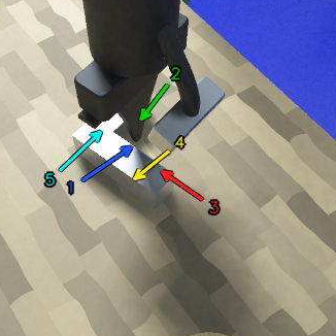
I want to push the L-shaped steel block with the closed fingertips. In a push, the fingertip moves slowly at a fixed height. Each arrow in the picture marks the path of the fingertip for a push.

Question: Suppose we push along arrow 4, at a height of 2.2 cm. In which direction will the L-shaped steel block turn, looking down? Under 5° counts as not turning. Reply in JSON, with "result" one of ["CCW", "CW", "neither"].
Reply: {"result": "CW"}

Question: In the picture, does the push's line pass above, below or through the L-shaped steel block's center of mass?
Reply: Below it

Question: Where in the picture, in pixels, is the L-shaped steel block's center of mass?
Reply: [122, 144]

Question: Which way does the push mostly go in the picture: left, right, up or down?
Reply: left

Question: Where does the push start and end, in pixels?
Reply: From [168, 151] to [135, 178]
